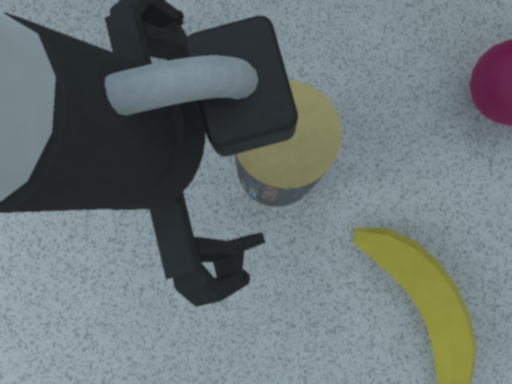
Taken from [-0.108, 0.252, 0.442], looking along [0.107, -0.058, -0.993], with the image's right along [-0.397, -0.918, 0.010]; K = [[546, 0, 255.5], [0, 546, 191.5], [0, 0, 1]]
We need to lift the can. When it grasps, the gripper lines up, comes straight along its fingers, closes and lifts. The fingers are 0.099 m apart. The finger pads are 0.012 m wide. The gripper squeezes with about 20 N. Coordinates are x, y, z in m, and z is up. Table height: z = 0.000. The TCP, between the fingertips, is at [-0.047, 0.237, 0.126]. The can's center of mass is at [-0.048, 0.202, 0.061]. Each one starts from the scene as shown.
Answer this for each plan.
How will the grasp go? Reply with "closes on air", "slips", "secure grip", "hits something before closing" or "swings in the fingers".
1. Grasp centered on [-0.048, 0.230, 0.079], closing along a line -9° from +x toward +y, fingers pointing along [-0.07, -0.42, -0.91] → slips
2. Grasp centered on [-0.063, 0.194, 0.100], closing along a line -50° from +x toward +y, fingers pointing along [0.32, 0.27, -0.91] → secure grip
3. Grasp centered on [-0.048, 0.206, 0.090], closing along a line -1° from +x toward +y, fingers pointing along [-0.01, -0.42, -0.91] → secure grip
